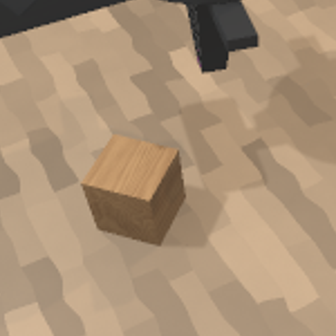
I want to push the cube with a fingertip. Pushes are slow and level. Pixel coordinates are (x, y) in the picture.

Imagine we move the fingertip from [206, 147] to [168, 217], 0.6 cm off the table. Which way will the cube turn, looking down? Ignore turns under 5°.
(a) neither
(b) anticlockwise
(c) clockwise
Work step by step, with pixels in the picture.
In the picture, it goes mostly down.
The center of mass is at [137, 190]. Projected to the push's height, it's at [140, 205].
The push's line passes right of the center of mass.
Pushing down, right of the center of mass, turns it clockwise.
Answer: c
